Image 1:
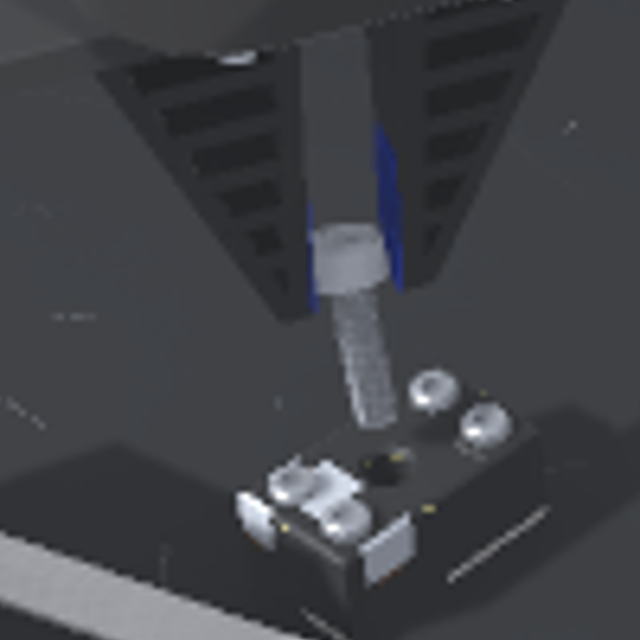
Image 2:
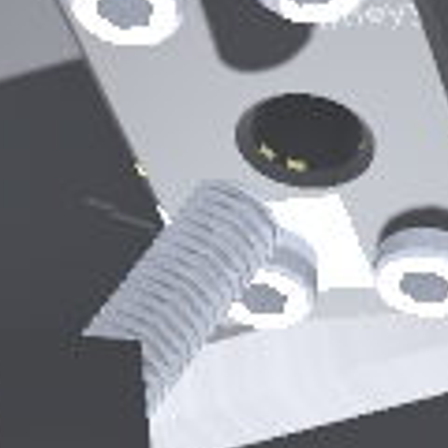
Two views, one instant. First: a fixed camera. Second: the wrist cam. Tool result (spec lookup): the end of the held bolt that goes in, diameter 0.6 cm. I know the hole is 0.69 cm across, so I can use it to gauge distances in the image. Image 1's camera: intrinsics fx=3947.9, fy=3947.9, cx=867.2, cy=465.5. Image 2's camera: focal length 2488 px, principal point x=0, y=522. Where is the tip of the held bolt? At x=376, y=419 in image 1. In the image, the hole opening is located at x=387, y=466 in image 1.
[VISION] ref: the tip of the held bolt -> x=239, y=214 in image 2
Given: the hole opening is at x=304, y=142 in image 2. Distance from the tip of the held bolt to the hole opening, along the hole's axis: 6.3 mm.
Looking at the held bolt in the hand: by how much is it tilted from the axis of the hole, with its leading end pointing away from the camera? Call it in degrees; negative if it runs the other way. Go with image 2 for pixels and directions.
0
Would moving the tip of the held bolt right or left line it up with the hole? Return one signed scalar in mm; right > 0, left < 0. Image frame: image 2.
+3
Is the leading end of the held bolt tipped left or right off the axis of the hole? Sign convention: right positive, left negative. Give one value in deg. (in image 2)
+21
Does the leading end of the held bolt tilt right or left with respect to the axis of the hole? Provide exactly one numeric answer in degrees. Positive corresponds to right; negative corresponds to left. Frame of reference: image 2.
+21
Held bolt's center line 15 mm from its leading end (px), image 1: x=355, y=317
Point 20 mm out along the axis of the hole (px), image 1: x=375, y=356
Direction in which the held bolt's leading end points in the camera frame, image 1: [0.14, 0.91, 0.39]
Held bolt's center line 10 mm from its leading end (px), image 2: x=150, y=330
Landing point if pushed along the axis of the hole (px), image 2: x=256, y=133
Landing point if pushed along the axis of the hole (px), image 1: x=380, y=453
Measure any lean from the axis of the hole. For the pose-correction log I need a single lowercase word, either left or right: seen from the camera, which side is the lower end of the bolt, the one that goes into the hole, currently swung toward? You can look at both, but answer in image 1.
right
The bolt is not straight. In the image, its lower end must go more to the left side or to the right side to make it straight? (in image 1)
left
